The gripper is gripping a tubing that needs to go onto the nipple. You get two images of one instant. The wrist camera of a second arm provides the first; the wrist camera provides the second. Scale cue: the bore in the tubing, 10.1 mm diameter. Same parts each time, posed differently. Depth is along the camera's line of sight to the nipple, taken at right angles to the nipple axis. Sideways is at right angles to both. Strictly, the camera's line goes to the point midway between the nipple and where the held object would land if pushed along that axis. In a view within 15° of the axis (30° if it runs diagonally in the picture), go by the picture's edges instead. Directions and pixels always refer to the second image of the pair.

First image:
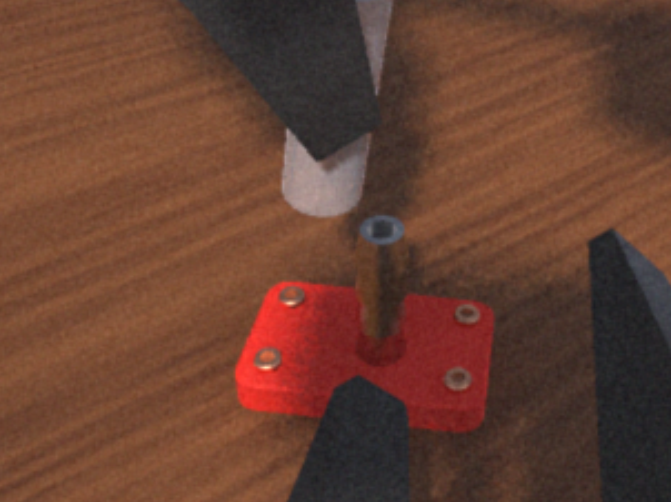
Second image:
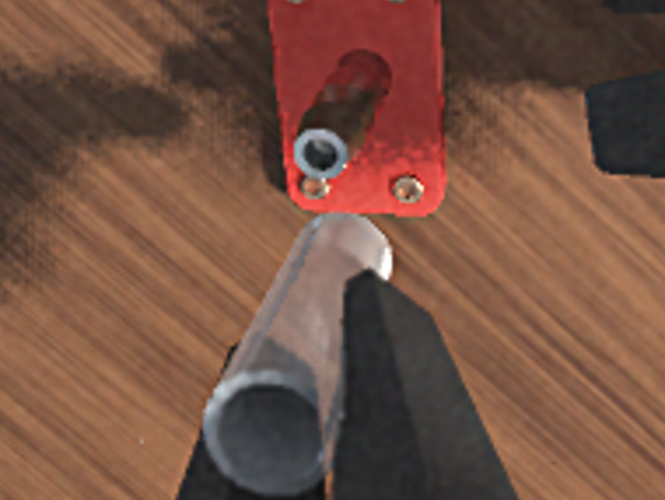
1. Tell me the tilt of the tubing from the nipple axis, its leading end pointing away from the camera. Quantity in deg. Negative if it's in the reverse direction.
8.6

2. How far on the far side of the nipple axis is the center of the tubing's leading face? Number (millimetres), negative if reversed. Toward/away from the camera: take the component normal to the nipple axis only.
5.7
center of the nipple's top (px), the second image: [320, 154]

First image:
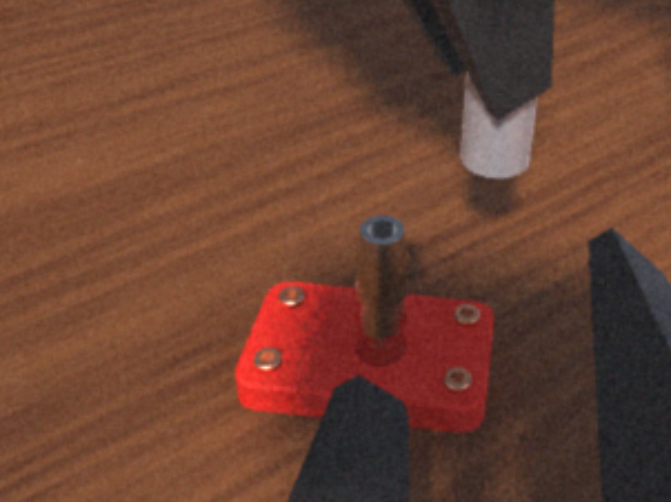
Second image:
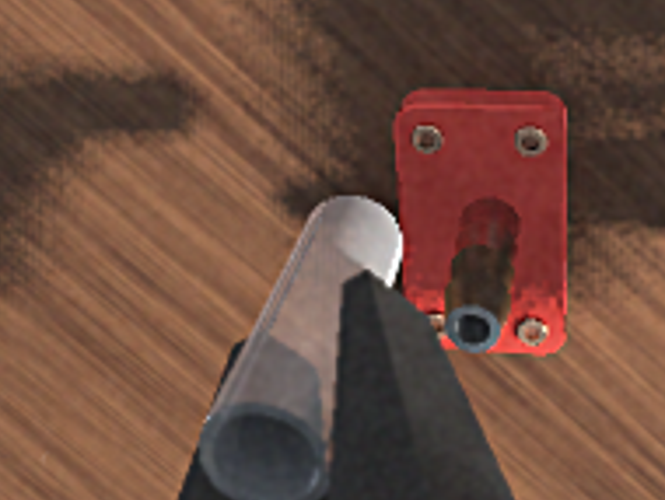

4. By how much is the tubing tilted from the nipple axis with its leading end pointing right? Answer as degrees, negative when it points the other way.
0.0

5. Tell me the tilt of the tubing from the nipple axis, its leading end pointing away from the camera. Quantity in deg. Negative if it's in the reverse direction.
0.0

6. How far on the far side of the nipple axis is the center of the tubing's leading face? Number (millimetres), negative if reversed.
-13.5
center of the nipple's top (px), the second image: [472, 329]

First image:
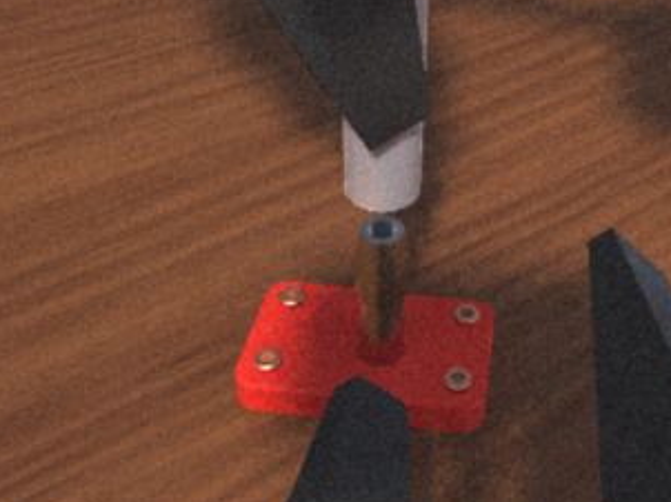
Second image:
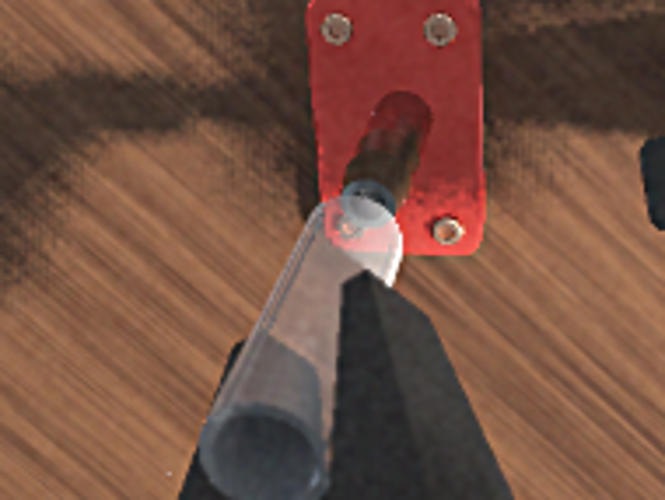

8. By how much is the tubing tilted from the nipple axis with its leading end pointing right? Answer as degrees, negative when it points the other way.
0.0

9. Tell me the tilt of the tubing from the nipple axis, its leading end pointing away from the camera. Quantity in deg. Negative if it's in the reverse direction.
0.0

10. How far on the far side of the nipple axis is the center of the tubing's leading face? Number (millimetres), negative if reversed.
0.0
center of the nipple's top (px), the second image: [367, 204]

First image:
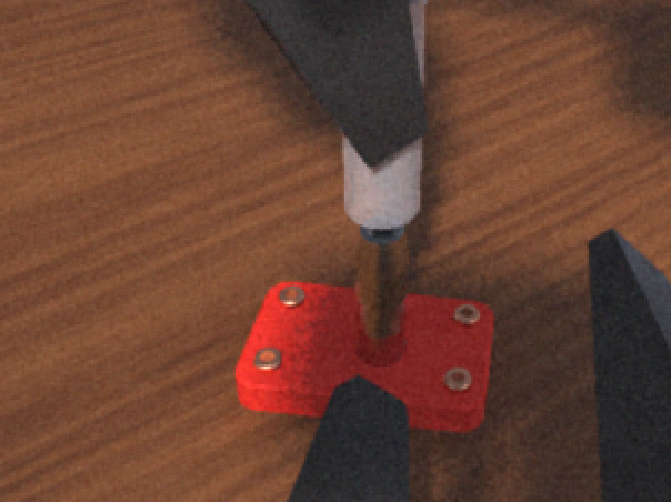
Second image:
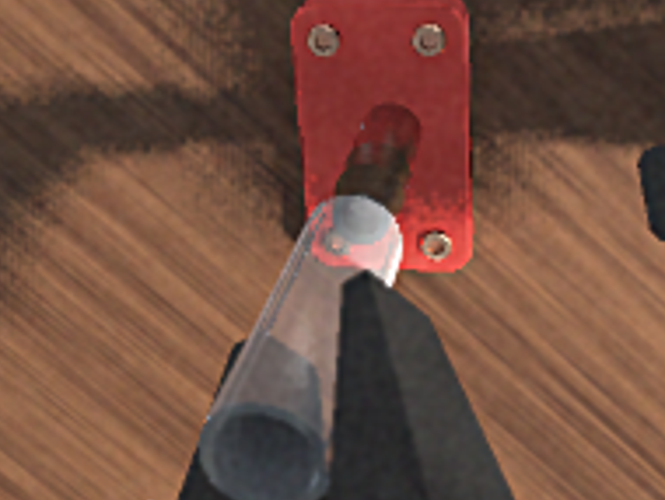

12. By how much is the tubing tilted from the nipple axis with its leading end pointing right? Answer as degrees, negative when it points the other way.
1.7

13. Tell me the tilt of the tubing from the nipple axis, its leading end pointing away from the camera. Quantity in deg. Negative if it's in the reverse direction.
-1.6

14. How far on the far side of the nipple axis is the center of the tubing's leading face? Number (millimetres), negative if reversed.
0.0
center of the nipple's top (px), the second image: [360, 219]

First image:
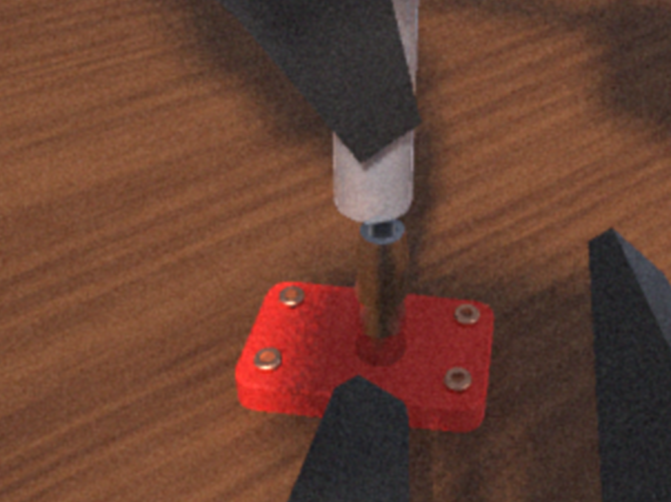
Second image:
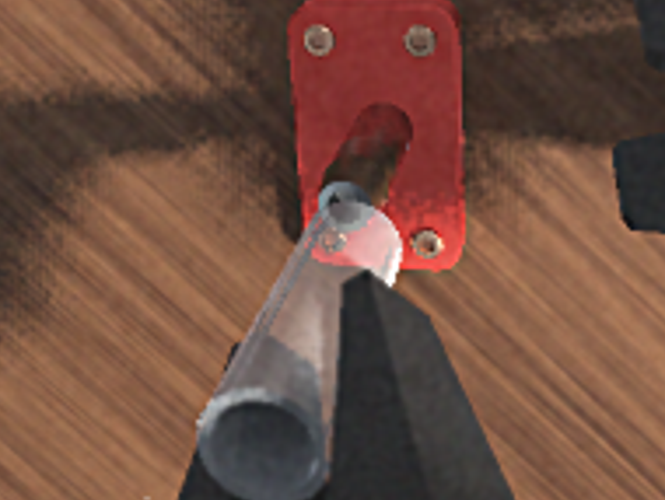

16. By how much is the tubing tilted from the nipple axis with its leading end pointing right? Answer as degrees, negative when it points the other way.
0.0

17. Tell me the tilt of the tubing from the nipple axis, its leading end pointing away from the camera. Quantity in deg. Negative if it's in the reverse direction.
0.0
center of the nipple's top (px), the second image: [344, 207]
